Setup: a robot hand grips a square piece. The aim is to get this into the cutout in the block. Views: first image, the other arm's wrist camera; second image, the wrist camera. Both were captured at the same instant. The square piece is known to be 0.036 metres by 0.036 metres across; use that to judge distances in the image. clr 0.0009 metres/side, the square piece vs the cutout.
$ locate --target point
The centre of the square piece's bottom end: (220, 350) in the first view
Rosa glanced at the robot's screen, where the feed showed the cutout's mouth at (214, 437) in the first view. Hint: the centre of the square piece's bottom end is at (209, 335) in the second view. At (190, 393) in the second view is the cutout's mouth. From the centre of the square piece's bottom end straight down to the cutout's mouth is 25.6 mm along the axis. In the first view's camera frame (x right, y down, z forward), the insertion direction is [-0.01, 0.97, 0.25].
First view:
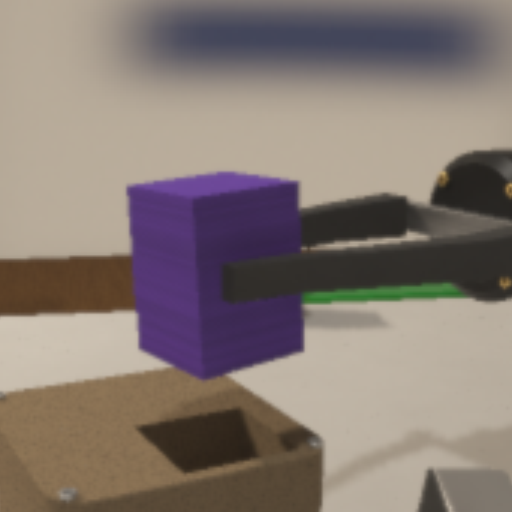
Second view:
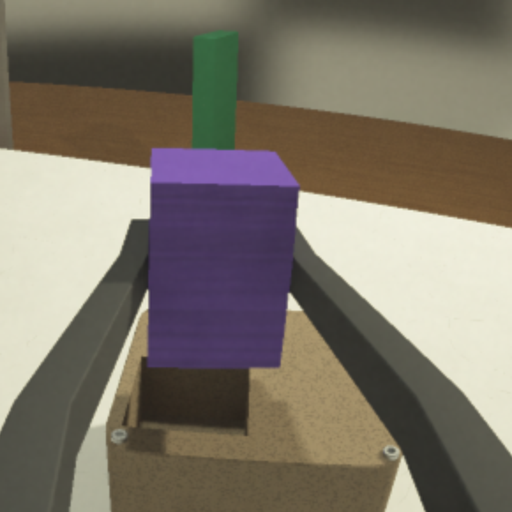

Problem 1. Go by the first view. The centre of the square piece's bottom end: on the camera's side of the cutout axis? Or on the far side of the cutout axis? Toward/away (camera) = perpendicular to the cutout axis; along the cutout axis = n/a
far side
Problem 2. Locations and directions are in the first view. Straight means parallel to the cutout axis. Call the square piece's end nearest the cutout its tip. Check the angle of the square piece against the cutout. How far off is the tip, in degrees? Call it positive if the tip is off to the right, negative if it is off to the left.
+3°
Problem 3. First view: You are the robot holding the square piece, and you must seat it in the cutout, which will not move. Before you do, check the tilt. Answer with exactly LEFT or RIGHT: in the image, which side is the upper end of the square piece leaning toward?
LEFT
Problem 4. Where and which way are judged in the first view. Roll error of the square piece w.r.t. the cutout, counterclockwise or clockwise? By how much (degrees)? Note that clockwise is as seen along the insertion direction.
counterclockwise, 8°
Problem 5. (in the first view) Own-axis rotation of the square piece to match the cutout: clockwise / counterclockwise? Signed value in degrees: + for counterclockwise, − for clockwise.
-8
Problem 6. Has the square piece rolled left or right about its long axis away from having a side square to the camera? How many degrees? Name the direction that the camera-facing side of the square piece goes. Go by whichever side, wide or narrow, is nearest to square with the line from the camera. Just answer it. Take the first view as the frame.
right, 33°
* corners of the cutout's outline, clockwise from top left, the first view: (133, 426), (240, 407), (299, 449), (183, 474)
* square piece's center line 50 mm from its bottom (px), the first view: (211, 186)
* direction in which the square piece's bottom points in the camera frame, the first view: [0.05, 0.96, 0.27]
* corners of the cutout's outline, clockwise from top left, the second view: (141, 356), (250, 363), (247, 435), (121, 425)
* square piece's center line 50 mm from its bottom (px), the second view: (219, 169)
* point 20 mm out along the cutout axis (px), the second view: (191, 341)
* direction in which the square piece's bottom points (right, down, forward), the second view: [-0.02, 0.93, 0.37]
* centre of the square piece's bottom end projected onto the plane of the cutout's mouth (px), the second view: (206, 403)
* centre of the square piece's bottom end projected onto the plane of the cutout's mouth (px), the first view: (220, 428)
